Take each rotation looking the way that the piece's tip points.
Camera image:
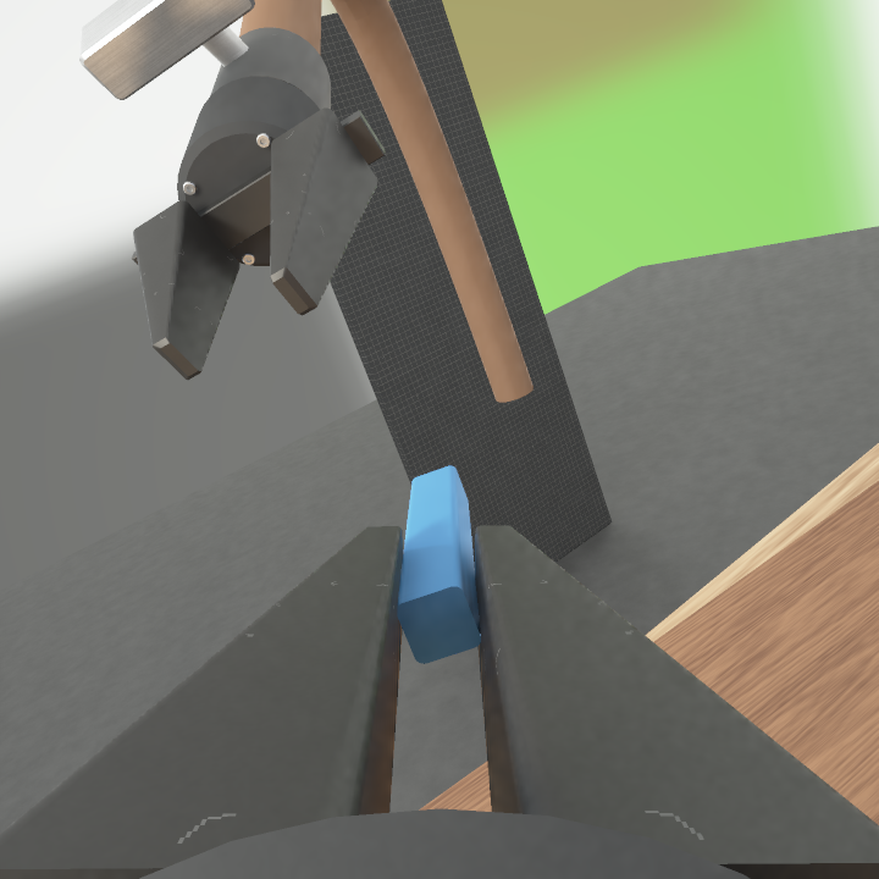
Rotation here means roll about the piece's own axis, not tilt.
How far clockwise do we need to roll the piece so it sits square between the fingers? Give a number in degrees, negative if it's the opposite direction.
19.7

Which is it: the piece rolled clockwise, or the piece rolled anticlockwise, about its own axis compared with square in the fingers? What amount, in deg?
anticlockwise, 19.7°
